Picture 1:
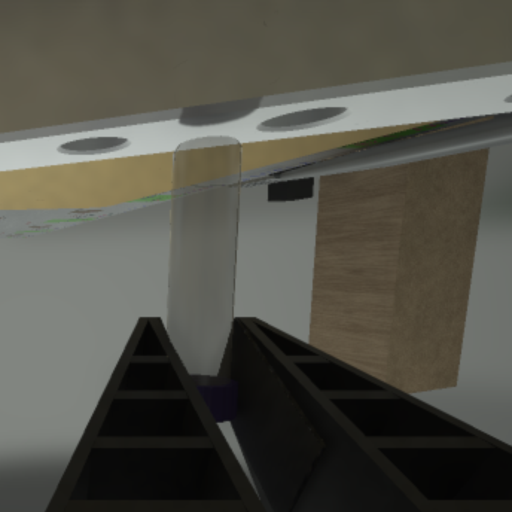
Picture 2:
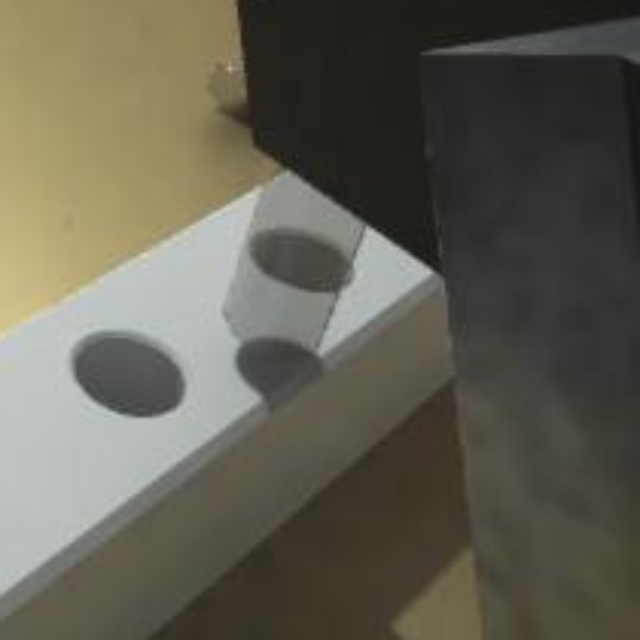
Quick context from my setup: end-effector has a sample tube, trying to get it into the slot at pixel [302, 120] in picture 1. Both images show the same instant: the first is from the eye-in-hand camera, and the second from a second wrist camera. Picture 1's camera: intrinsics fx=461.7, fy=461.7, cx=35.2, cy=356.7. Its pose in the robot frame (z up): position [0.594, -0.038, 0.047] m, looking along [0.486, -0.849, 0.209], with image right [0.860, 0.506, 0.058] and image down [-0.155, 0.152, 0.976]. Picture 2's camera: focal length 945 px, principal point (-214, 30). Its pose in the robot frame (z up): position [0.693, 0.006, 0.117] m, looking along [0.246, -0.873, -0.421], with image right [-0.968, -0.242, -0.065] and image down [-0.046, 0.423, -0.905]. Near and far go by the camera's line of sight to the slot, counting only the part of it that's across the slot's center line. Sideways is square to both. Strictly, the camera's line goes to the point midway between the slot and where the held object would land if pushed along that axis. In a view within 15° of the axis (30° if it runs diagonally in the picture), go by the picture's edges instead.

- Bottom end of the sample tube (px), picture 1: (207, 146)
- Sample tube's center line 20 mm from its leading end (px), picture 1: (201, 266)
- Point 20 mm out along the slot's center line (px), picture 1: (295, 239)
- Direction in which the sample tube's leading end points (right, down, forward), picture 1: [0.00, -0.99, -0.12]
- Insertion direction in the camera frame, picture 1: [-0.06, -0.98, -0.21]
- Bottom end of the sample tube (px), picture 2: (269, 328)
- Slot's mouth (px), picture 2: (129, 371)
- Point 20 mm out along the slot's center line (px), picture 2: (145, 240)
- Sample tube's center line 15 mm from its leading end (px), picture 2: (303, 235)
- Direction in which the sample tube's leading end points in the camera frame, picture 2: [-0.02, 0.88, 0.48]
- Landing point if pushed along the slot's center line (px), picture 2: (265, 351)
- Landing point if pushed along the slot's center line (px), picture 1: (207, 122)
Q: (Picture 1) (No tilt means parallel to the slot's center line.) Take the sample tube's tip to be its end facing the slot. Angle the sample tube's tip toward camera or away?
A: toward
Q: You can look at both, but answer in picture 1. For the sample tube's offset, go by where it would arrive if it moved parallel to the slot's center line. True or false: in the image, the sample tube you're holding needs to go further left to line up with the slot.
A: False
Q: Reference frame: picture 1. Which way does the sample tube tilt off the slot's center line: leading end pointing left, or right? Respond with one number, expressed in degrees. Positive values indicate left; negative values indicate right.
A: -1
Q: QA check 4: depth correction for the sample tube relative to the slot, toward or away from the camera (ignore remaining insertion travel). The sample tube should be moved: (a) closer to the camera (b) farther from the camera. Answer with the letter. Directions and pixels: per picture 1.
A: b
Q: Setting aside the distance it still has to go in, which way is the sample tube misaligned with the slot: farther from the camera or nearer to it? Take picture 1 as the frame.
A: Nearer
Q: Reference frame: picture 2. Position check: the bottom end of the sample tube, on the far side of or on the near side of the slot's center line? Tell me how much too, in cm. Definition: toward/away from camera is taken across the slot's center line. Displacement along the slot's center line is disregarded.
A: 1.0 cm to the far side
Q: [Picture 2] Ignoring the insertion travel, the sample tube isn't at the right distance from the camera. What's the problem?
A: It's too far from the camera.
